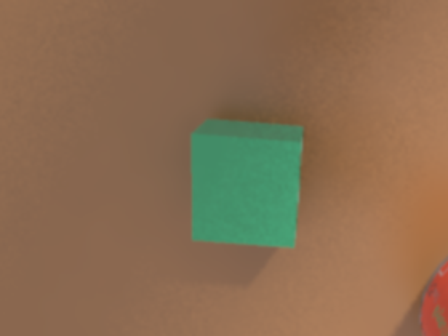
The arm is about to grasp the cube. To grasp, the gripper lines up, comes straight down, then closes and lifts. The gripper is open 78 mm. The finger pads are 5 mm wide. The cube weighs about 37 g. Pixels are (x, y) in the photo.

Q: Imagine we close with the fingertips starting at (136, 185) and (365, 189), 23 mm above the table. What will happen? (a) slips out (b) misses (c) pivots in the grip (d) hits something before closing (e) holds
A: e
